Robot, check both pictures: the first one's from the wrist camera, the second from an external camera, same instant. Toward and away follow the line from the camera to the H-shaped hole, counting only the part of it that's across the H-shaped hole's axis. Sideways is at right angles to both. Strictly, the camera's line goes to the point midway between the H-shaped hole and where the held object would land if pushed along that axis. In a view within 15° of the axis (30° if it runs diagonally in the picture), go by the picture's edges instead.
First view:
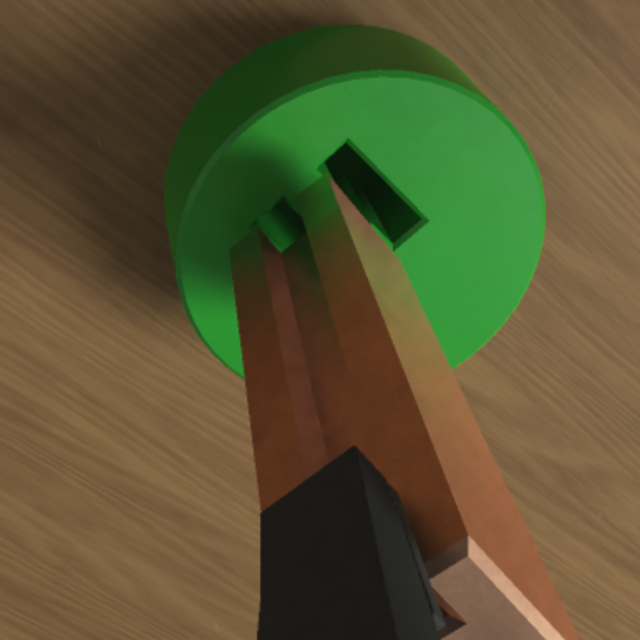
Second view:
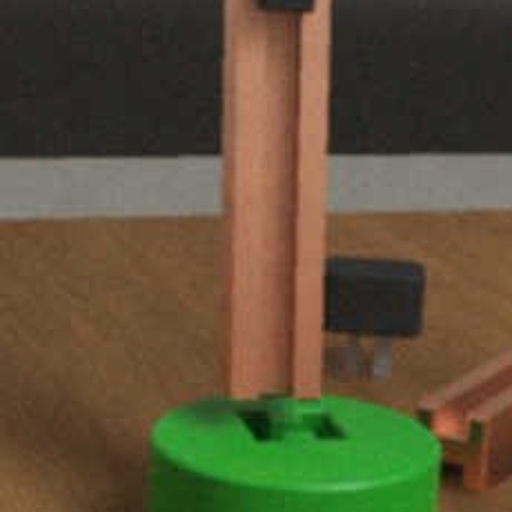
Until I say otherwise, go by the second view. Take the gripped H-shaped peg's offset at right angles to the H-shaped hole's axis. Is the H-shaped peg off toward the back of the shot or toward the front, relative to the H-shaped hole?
Toward the back
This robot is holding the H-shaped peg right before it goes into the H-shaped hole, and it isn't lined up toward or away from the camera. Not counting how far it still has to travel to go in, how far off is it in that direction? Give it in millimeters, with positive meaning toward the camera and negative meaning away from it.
-1.3 mm
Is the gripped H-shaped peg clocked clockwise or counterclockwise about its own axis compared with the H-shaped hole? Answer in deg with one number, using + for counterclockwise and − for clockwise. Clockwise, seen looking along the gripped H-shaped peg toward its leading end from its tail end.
-4
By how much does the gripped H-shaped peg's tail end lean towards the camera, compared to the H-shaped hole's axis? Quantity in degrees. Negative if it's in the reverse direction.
-7
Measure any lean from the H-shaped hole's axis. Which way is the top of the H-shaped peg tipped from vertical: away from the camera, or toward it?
away
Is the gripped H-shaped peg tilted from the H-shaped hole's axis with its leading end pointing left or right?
Right
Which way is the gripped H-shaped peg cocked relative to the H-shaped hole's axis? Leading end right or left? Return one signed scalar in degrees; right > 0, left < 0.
+2
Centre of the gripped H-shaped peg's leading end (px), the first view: (313, 252)
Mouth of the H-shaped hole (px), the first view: (339, 223)
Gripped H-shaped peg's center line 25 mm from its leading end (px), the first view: (329, 304)
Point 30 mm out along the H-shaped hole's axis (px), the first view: (373, 293)
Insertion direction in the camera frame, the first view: [-0.07, -0.53, 0.84]
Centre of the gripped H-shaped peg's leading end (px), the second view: (268, 394)
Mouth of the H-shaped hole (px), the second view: (291, 424)
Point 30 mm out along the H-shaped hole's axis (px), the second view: (297, 321)
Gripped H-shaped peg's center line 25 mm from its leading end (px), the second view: (270, 306)
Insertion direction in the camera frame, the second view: [-0.05, 0.98, 0.20]
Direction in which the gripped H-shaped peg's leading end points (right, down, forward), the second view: [-0.02, 1.00, 0.09]
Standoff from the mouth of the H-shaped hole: 0.79 cm
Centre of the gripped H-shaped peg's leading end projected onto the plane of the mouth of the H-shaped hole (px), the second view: (266, 421)
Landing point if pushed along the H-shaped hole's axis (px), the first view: (306, 235)
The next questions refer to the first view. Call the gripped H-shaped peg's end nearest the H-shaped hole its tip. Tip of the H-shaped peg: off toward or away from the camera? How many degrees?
Away, 6°
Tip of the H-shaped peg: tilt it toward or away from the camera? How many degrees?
Toward, 6°
